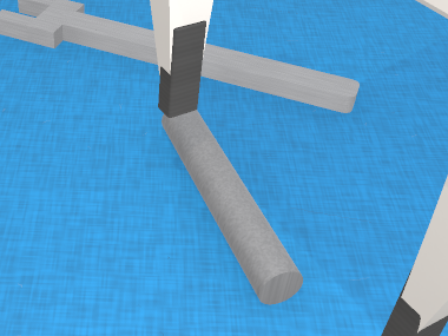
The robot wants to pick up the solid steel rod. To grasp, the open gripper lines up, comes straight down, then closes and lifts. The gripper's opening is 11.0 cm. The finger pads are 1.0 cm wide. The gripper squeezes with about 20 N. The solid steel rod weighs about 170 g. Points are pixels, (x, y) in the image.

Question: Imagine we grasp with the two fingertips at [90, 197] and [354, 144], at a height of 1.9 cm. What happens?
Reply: The fingers miss it, and close on air.
